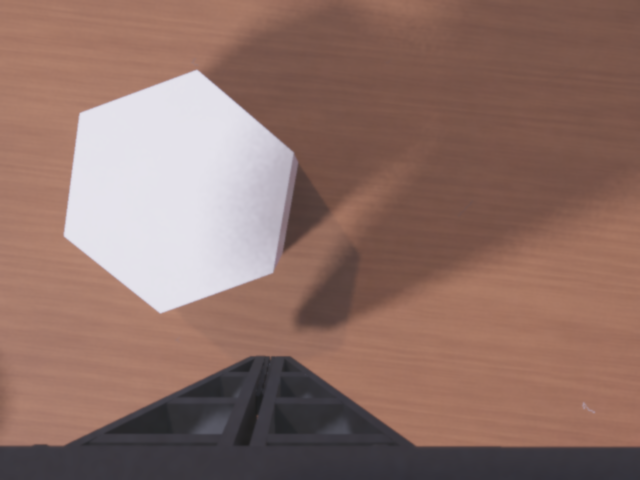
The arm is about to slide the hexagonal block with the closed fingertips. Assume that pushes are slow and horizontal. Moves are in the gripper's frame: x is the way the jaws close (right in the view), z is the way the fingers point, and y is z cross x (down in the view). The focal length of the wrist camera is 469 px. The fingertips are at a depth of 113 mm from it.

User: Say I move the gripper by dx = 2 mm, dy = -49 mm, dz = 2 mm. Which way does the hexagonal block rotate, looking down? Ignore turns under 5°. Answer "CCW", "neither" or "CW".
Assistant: CCW
